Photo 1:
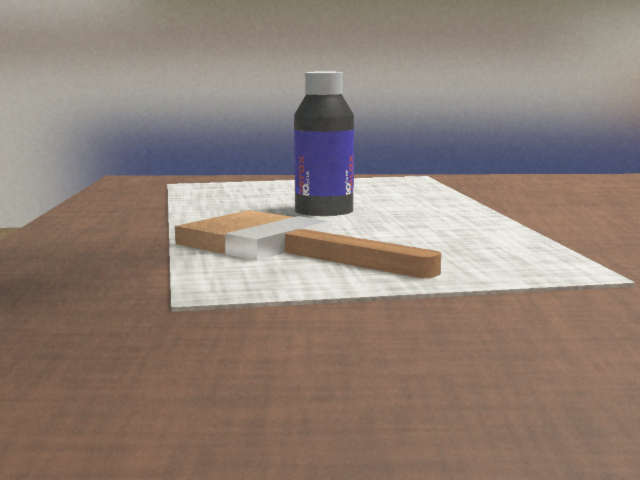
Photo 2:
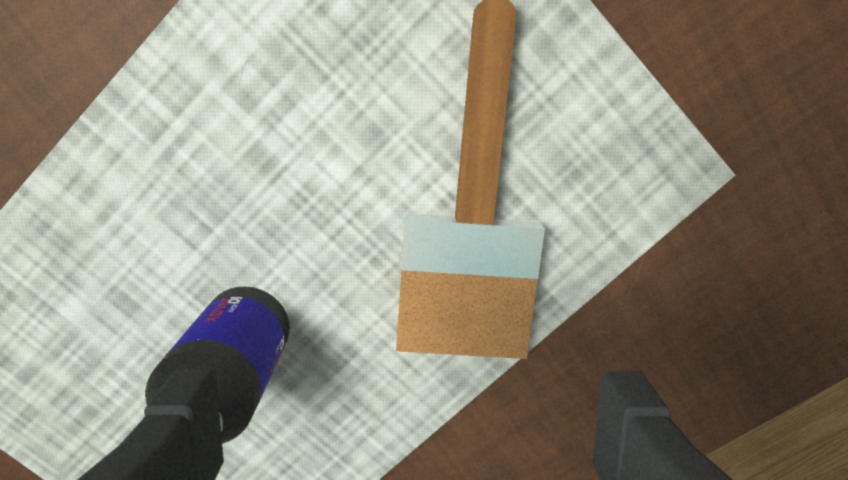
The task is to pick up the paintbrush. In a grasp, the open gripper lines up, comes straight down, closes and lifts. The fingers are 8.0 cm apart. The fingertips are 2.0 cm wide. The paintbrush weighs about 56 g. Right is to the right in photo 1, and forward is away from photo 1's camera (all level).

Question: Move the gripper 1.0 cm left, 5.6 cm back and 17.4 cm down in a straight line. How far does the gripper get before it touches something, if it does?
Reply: All the way
